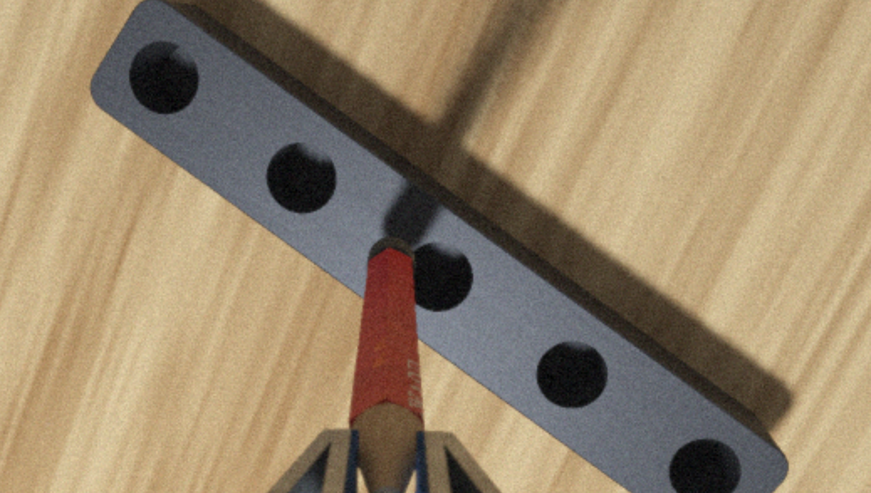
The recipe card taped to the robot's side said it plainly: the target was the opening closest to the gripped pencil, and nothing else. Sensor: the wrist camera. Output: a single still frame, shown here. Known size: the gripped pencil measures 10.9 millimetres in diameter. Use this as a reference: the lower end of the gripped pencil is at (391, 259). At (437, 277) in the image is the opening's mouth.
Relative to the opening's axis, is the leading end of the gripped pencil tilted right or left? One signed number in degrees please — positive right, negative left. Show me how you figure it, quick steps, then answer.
Leading end at (391, 259)
50 mm back along its center line: (390, 315)
If it were straight, that would be at (362, 312)
The difference has a component of 26.9 px right
At about 5.43 px/mm, that's 26.9 / 5.43 = 5.0 mm
Its rear end leans asin(5.0 / 50) = 6° that way, so its leading end points left
So: -6

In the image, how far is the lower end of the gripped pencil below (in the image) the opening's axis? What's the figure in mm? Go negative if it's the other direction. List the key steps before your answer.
Leading end at (391, 259), opening at (437, 277)
Gap along the axis ≈ 11.9 mm
Pushed straight in, it lands at (396, 249)
Its miss has a component of 26.8 px up in the image
Scale that way ≈ 4.01 px/mm
Offset = 26.8 / 4.01 = 6.7 mm
So: -6.7

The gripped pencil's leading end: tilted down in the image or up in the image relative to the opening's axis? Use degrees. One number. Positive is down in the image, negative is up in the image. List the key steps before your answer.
Leading end at (391, 259)
50 mm back along its center line: (390, 315)
If it were straight, that would be at (362, 312)
The difference has a component of 3.2 px down in the image
At about 5.3 px/mm, that's 3.2 / 5.3 = 0.6 mm
Its rear end leans asin(0.6 / 50) = 1° that way, so its leading end points up in the image
So: -1

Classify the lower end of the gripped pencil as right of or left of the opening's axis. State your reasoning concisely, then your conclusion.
Leading end at (391, 259), opening at (437, 277)
Gap along the axis ≈ 11.9 mm
Pushed straight in, it lands at (396, 249)
Its miss has a component of 41.5 px left
Scale that way ≈ 4.09 px/mm
Offset = 41.5 / 4.09 = 10.1 mm
So: left
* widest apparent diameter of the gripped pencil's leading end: 38 px
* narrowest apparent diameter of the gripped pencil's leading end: 37 px
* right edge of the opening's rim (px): (473, 278)
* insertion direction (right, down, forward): [0.11, -0.20, 0.97]
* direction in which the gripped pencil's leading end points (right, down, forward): [0.01, -0.22, 0.98]
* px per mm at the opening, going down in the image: 4.0
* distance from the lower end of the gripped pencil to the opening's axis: 12.2 mm
